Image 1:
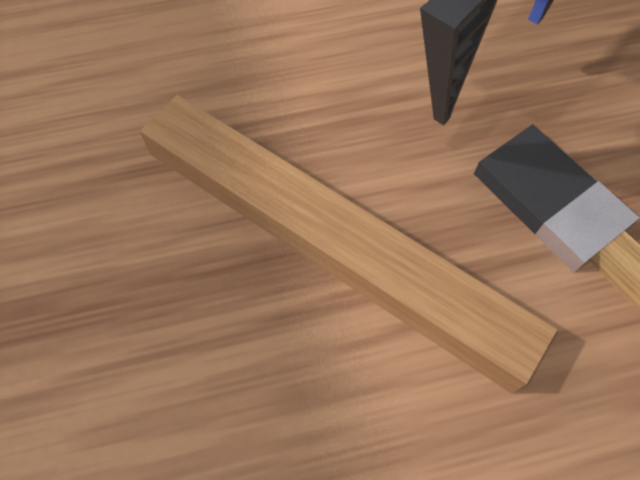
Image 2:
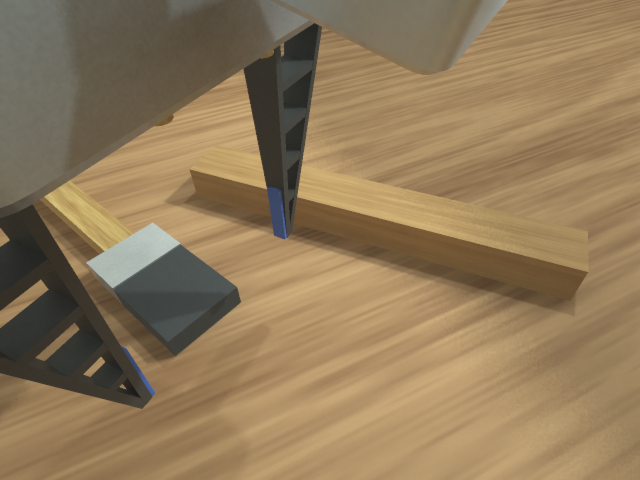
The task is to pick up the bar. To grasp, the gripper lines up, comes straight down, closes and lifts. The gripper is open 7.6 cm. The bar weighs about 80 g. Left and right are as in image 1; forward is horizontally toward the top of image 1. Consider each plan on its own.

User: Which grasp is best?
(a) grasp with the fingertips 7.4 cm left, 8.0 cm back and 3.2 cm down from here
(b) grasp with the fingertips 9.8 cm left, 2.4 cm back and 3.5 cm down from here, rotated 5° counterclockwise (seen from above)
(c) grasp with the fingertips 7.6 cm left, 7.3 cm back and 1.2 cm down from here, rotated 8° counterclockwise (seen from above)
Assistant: (a)

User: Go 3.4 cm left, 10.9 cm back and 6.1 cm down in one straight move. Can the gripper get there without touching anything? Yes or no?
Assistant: No

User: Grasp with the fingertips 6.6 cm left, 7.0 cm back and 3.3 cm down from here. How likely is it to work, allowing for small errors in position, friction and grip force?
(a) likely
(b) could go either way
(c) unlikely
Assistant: a

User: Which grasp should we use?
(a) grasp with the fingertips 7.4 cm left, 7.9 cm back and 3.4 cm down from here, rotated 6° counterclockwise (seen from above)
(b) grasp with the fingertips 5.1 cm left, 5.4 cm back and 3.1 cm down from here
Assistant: (a)

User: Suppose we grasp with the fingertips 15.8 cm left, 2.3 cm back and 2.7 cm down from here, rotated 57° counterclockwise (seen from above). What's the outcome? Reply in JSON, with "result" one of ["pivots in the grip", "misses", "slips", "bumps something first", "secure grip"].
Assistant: {"result": "slips"}

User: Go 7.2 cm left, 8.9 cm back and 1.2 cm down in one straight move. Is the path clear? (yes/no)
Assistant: yes

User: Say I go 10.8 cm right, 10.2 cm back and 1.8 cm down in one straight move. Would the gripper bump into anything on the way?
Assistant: No.

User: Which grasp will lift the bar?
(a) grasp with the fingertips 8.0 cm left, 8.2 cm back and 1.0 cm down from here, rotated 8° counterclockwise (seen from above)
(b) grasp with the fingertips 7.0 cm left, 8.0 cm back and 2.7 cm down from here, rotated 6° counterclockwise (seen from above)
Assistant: (b)

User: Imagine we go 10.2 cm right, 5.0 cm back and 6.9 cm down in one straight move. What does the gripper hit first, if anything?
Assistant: The paintbrush

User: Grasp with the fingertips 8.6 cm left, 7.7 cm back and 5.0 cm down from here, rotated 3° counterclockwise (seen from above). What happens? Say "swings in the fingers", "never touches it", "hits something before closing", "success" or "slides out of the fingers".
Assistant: hits something before closing
